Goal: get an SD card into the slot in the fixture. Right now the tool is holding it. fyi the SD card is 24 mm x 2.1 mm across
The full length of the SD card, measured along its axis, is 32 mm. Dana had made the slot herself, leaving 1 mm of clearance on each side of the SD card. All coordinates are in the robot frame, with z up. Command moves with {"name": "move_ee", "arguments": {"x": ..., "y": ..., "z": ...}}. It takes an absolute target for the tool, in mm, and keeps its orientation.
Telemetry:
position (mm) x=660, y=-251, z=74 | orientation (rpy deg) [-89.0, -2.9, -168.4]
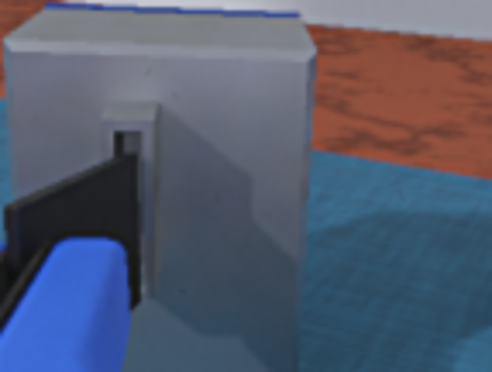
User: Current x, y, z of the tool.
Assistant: x=660, y=-251, z=74
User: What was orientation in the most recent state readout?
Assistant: [-89.0, -2.9, -168.4]
